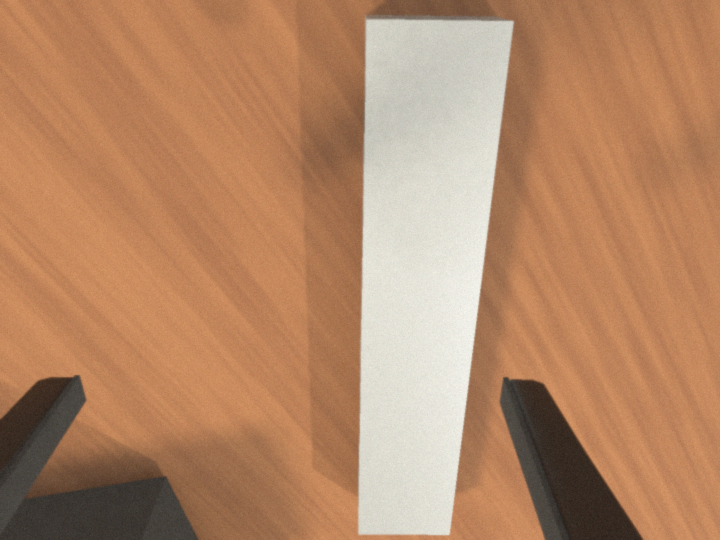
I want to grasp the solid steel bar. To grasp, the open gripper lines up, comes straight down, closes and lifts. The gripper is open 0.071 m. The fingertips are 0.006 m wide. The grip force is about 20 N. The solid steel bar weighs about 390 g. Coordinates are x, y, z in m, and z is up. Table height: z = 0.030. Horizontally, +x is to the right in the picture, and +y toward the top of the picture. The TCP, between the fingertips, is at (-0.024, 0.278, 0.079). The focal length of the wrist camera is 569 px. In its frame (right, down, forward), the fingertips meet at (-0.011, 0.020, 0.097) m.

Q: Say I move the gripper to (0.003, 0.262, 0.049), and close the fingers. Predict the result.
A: The fingers miss it, and close on air.
